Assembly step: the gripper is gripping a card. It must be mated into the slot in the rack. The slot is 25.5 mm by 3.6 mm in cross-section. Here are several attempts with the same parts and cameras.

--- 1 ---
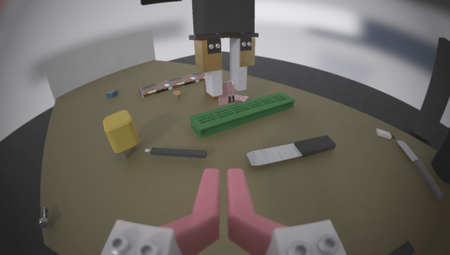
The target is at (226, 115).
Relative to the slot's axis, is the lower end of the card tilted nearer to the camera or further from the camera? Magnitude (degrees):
0°
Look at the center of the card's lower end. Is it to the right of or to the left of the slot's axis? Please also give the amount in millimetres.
0 mm
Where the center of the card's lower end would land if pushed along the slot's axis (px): (226, 115)

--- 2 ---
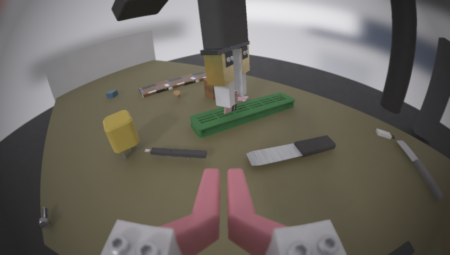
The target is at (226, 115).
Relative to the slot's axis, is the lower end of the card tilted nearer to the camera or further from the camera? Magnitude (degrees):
Nearer, 2°
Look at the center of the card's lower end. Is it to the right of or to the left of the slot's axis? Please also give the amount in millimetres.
Right, 5 mm
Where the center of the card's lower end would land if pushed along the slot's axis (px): (229, 114)

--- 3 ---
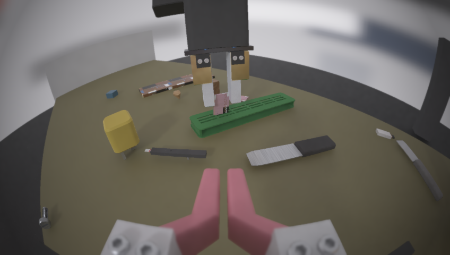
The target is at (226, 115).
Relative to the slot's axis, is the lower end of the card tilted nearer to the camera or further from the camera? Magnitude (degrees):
Further, 1°
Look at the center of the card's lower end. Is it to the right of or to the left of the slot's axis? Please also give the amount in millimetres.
Left, 9 mm
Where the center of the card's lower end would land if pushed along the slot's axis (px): (220, 114)

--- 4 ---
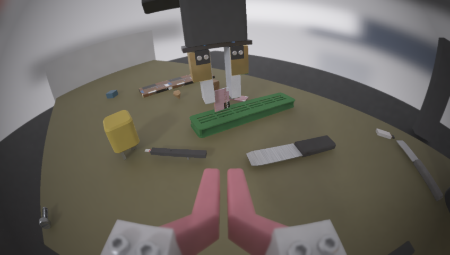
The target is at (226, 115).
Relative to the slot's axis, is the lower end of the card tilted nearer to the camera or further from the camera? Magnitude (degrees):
Further, 3°
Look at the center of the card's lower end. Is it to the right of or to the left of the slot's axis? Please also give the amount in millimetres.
Left, 6 mm
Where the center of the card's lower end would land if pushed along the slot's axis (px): (222, 114)

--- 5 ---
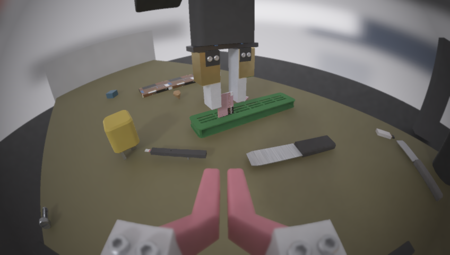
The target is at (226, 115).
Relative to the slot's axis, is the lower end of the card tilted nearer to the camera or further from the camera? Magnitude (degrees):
Nearer, 2°
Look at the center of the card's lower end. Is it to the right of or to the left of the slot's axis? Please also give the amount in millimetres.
Left, 1 mm
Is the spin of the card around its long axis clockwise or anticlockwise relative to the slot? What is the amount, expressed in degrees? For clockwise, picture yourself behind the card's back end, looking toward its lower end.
Anticlockwise, 1°
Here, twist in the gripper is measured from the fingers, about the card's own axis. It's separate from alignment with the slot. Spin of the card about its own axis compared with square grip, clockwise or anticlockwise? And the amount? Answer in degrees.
0°
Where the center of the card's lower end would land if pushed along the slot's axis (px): (226, 119)

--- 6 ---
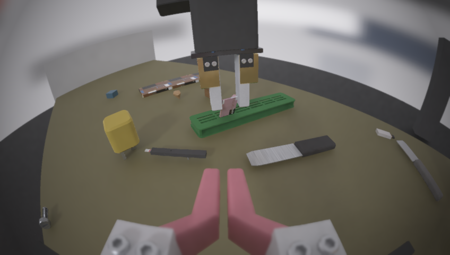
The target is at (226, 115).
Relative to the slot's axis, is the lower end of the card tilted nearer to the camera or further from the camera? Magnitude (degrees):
Further, 16°
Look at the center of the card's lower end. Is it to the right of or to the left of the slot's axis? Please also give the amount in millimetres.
0 mm
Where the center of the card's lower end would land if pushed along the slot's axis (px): (226, 115)

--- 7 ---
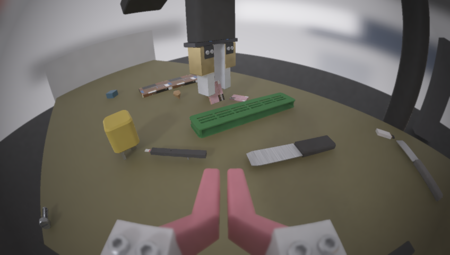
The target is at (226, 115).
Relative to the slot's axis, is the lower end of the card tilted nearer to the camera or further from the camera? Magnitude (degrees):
Nearer, 14°
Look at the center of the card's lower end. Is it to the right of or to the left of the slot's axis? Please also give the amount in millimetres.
Left, 13 mm
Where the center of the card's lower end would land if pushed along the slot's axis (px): (218, 107)

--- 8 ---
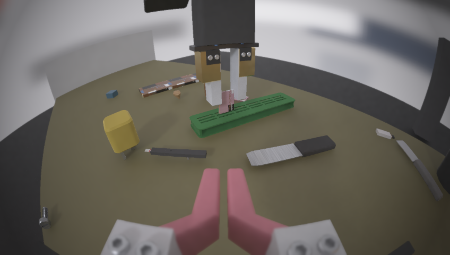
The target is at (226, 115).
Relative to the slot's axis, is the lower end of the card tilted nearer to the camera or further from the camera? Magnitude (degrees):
0°
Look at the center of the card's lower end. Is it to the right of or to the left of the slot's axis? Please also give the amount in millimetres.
0 mm
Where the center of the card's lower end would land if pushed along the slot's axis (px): (226, 115)
